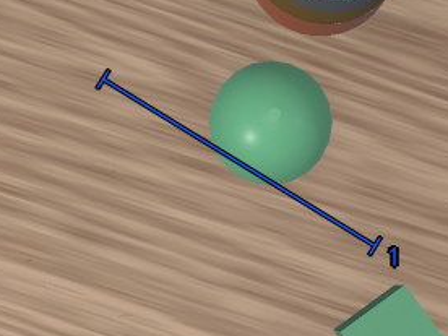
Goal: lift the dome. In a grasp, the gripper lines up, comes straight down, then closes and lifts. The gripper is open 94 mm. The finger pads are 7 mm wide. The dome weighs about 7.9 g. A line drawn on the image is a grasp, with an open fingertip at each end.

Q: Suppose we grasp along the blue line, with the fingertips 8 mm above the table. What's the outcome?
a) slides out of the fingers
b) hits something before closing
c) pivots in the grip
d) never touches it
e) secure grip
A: a
